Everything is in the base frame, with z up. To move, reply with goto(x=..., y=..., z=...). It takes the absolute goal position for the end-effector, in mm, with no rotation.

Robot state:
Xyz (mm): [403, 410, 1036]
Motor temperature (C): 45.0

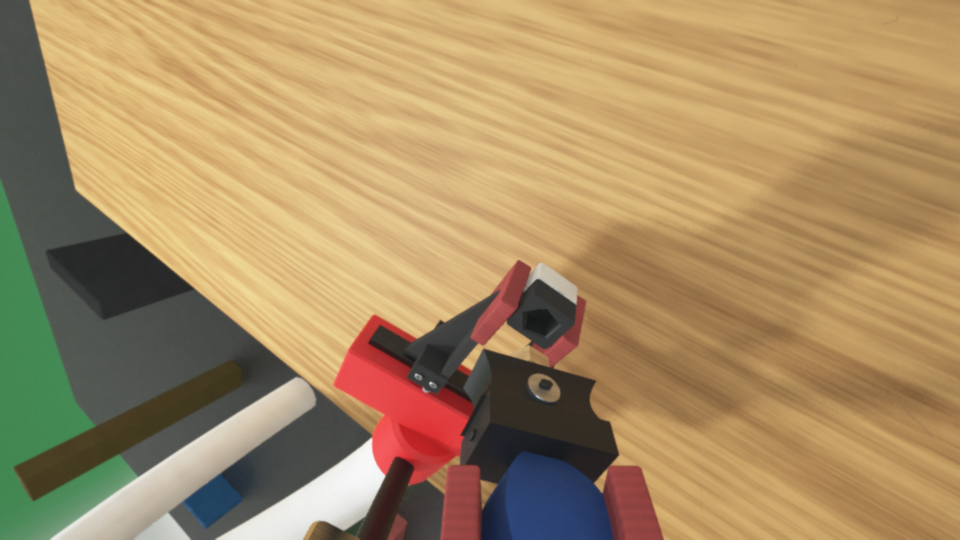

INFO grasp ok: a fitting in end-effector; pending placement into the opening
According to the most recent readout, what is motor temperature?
45.0 C

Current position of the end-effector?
[403, 410, 1036]

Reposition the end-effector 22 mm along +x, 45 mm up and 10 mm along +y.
goto(x=425, y=420, z=1081)
